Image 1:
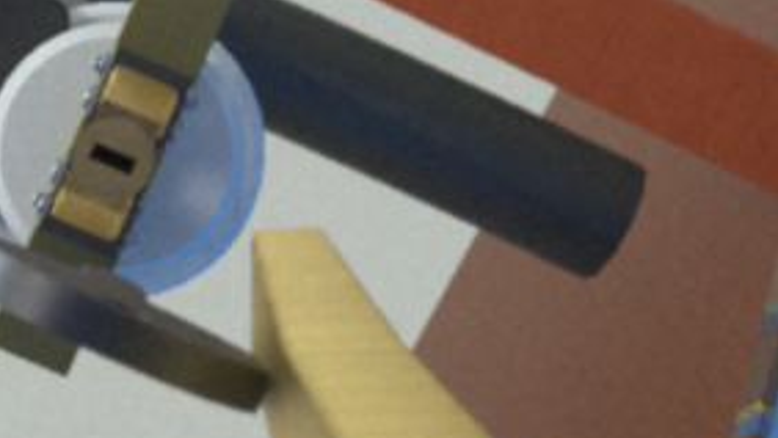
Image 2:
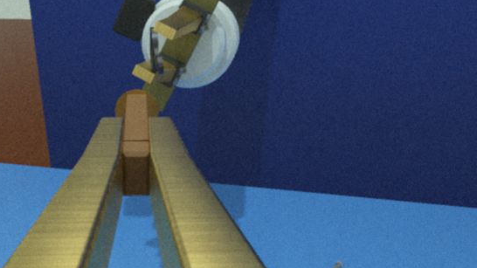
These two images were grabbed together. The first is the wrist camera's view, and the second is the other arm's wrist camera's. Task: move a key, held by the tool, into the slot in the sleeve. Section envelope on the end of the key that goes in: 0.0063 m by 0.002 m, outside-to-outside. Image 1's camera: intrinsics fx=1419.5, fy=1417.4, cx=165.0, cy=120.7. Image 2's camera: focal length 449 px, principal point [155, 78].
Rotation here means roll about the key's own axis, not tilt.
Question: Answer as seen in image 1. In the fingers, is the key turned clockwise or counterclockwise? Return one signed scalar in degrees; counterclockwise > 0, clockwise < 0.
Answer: -26.5

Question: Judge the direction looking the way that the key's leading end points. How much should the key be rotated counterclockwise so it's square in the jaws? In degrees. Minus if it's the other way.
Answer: +26.5

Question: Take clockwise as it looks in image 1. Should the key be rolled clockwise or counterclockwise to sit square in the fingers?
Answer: Counterclockwise

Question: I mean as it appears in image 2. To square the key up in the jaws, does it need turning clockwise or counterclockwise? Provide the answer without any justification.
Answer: Clockwise

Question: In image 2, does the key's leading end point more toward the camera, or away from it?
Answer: Toward
